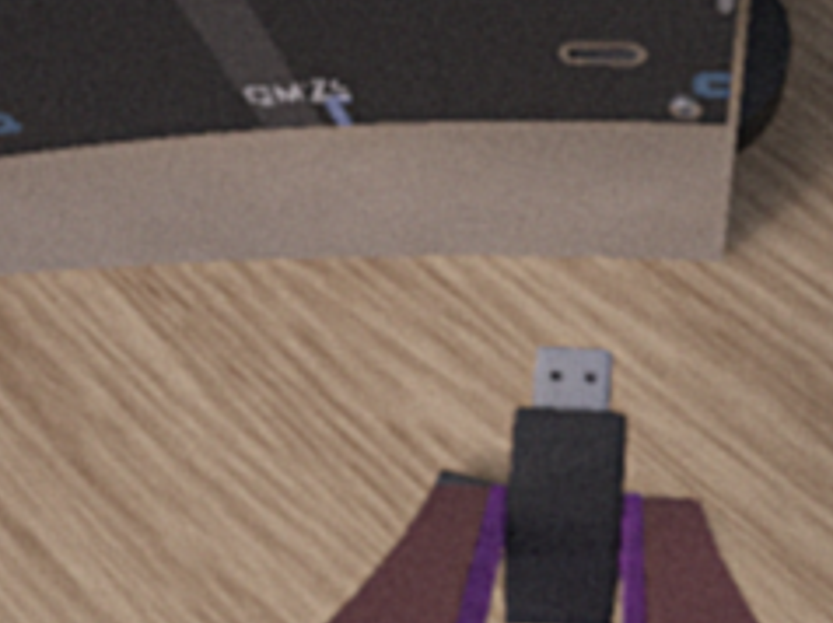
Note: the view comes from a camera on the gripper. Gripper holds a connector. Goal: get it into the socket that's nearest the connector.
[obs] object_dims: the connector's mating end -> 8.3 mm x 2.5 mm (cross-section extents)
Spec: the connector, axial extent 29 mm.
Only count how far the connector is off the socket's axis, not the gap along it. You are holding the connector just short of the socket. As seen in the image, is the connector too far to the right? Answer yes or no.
No
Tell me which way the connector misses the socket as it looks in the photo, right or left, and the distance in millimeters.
Left, 0.7 millimeters
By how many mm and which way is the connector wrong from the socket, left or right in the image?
0.7 mm left
